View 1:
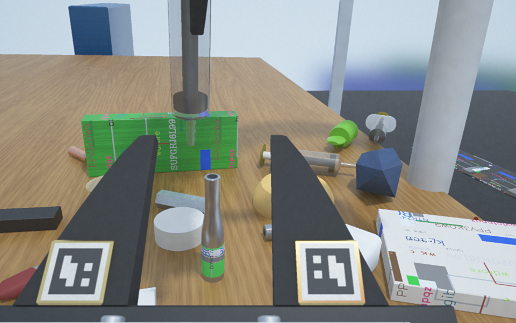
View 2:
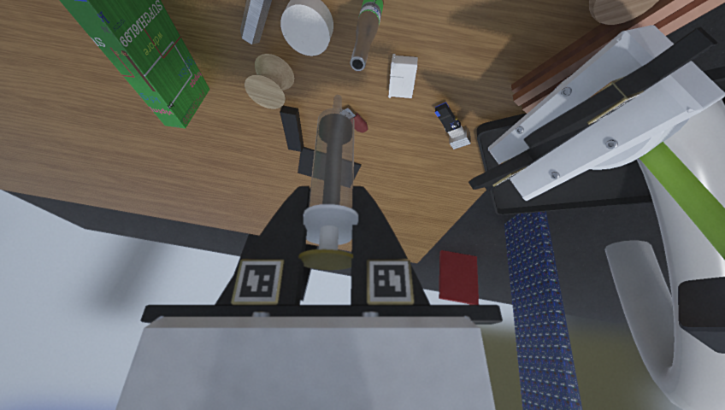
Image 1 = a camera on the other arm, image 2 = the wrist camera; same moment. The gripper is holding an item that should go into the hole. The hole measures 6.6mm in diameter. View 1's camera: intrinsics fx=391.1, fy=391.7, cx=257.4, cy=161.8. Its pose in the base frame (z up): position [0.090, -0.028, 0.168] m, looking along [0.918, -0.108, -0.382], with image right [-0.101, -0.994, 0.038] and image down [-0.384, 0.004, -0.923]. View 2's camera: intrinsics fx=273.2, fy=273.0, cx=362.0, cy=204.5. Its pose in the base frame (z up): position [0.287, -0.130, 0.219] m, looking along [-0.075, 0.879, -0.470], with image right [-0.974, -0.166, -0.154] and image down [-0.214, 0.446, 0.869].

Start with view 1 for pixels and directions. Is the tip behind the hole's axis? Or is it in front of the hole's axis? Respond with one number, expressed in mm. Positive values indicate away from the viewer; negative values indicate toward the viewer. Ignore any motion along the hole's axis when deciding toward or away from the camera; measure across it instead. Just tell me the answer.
7.8
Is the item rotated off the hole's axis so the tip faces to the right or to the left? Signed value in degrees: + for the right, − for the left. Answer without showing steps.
-1.2
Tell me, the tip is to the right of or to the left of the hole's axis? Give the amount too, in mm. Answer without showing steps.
11.8 mm left
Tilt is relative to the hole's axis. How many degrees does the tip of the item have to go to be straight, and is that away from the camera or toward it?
8.8°, toward the camera
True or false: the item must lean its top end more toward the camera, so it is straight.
False
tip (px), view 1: (190, 144)
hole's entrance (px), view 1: (212, 176)
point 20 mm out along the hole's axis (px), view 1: (212, 143)
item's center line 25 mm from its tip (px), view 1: (190, 103)
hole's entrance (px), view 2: (357, 64)
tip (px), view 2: (337, 97)
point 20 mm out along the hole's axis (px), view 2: (351, 87)
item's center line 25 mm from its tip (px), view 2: (335, 129)
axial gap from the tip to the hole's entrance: 16.9 mm
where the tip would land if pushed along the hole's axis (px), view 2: (343, 78)
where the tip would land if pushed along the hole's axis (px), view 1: (191, 171)
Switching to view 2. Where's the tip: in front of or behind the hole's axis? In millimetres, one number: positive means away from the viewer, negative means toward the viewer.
12.8
